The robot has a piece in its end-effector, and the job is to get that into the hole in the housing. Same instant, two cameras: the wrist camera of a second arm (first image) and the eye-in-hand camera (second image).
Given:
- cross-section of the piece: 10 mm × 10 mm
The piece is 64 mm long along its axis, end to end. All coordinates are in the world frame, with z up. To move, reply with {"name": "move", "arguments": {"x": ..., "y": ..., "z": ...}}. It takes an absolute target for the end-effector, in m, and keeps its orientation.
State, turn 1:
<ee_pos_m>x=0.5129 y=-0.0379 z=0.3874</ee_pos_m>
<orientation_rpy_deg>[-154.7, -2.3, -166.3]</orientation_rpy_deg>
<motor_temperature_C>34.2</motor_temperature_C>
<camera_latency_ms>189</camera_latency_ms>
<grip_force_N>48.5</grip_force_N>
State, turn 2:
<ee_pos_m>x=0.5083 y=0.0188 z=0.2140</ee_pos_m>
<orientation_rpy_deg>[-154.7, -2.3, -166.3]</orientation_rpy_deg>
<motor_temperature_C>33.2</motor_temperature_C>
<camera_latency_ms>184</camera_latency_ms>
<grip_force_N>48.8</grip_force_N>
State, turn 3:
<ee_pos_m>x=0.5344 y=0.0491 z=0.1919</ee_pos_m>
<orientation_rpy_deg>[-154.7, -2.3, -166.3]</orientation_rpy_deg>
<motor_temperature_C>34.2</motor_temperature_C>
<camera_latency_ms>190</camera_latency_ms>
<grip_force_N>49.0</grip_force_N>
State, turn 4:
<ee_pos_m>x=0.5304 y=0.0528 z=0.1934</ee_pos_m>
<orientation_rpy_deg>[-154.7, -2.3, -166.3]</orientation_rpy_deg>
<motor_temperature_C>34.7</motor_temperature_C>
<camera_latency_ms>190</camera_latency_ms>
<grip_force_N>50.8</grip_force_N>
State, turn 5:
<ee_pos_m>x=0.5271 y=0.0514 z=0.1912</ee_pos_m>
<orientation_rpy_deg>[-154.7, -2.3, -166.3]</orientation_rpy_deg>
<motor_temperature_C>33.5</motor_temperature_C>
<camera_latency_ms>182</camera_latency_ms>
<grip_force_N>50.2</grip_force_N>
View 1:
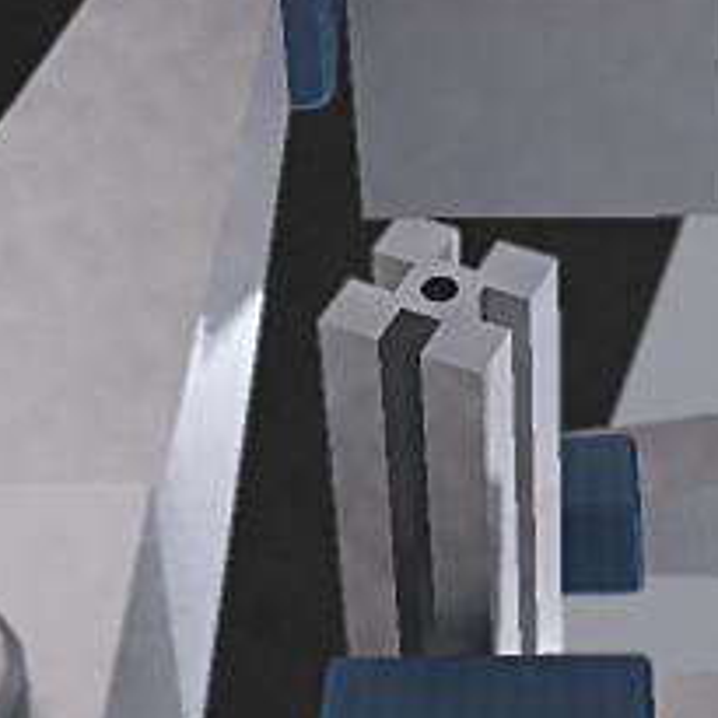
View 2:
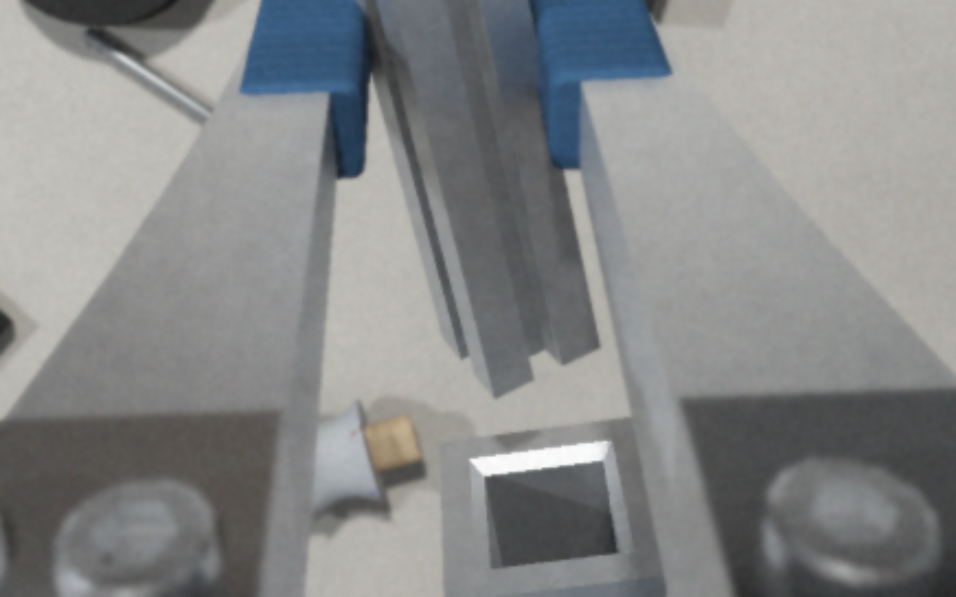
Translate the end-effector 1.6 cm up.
{"name": "move", "arguments": {"x": 0.5271, "y": 0.0514, "z": 0.2072}}

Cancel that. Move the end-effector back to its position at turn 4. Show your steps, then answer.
Now at x=0.5271 y=0.0514 z=0.1912
Move by x=0.0033 y=0.0014 z=0.0022
x: 0.5271 + 0.0033 = 0.5304
y: 0.0514 + 0.0014 = 0.0528
z: 0.1912 + 0.0022 = 0.1934
Final answer: {"name": "move", "arguments": {"x": 0.5304, "y": 0.0528, "z": 0.1934}}
